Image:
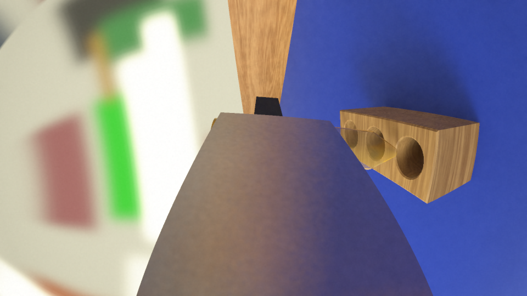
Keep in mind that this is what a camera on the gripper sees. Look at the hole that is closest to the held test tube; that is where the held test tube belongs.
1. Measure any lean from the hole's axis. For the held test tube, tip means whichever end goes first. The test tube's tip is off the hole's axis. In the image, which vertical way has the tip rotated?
Down
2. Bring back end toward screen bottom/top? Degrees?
Toward screen bottom, 12°
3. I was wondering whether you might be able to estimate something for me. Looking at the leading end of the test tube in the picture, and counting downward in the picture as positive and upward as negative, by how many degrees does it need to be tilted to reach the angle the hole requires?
-12°
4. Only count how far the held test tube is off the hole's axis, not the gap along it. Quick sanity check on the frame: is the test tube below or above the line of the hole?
Above
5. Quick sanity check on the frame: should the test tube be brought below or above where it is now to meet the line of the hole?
Below
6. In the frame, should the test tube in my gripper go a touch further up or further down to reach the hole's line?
down
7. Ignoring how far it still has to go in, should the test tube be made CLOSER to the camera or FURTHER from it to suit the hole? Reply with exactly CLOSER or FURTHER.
CLOSER
